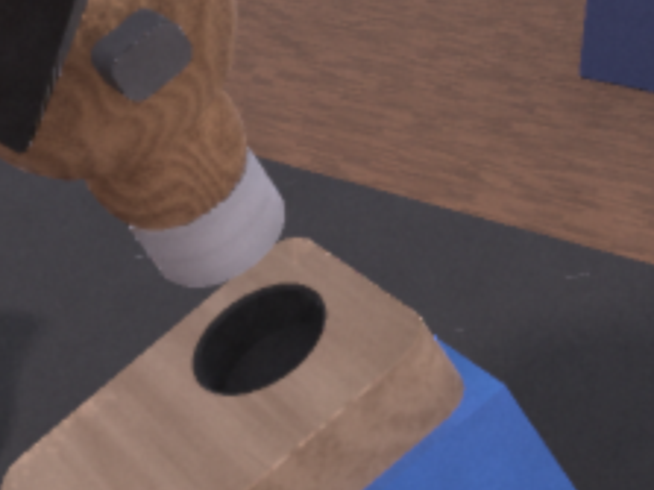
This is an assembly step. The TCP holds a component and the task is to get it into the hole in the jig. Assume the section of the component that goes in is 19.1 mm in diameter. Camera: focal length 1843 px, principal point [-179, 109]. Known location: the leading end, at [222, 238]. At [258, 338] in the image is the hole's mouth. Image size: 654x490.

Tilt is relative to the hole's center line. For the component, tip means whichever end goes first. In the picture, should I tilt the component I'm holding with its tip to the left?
No
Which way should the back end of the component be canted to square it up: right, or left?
It should be canted left.
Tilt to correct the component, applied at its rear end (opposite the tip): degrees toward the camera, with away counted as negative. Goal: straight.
-2°
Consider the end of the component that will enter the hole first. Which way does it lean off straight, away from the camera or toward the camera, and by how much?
Away from the camera, 2°
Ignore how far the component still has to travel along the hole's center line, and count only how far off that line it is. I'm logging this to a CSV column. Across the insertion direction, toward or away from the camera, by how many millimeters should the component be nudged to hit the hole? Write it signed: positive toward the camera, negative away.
-11.2
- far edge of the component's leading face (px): [200, 208]
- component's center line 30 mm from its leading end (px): [114, 78]
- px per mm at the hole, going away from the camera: 4.1
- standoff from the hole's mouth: 25.0 mm
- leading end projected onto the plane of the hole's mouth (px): [311, 359]
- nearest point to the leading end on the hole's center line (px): [170, 221]
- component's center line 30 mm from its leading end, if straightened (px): [106, 79]
